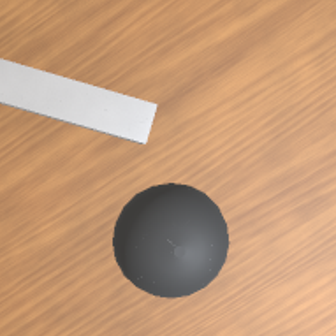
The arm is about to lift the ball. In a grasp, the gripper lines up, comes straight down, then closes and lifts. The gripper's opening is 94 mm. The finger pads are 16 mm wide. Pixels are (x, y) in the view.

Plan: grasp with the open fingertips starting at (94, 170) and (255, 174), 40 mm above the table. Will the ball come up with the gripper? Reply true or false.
false
